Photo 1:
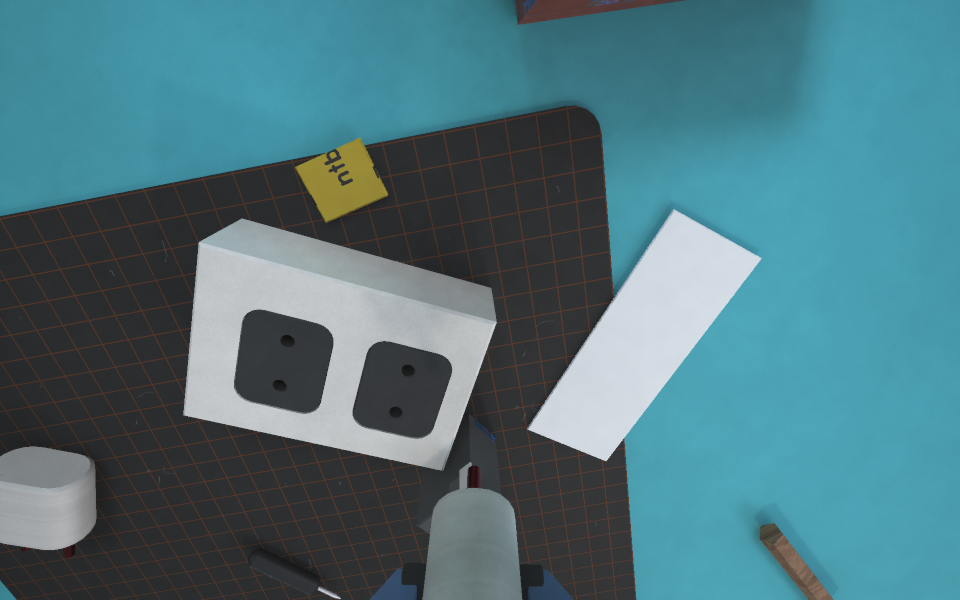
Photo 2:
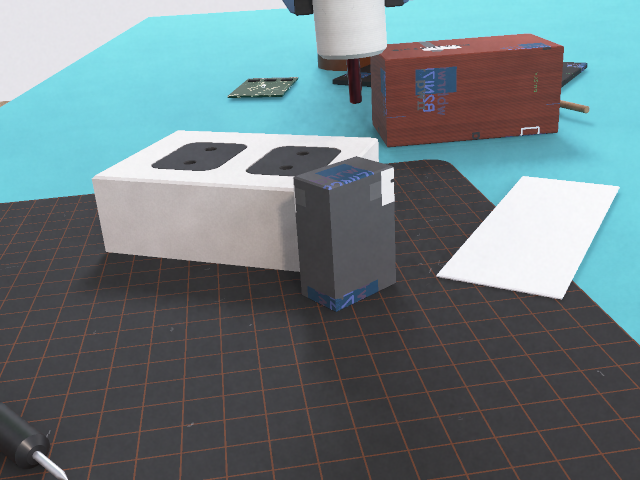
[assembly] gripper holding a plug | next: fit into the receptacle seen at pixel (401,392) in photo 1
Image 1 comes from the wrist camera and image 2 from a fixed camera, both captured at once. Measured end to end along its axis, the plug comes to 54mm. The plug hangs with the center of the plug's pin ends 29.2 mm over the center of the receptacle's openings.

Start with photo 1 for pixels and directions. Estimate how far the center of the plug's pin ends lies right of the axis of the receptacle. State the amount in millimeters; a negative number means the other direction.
27.8
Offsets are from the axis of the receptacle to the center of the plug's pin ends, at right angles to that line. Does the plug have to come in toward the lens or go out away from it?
in
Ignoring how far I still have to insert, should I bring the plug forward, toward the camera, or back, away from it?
I should bring it forward.
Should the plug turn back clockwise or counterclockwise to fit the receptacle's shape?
clockwise
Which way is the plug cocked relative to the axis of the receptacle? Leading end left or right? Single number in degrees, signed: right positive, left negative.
2
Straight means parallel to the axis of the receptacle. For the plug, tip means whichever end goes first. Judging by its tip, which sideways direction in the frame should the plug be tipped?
Left
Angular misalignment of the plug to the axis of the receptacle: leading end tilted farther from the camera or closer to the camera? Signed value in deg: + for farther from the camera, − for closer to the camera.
1
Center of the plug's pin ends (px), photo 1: x=473, y=492
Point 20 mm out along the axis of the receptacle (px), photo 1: x=394, y=426
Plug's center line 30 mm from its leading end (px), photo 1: x=472, y=574
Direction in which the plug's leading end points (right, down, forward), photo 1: [0.00, -0.38, 0.93]
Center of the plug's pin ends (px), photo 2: x=356, y=97
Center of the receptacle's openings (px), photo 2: x=294, y=160
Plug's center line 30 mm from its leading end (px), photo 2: x=349, y=11
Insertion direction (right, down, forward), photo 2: [0.06, 0.91, 0.40]
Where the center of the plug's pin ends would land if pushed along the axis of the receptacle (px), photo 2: x=359, y=173
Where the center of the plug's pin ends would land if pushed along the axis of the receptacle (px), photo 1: x=471, y=435
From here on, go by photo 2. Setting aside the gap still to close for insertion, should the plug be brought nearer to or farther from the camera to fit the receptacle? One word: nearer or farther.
farther
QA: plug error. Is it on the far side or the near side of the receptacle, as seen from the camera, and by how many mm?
Near side, 21.4 mm
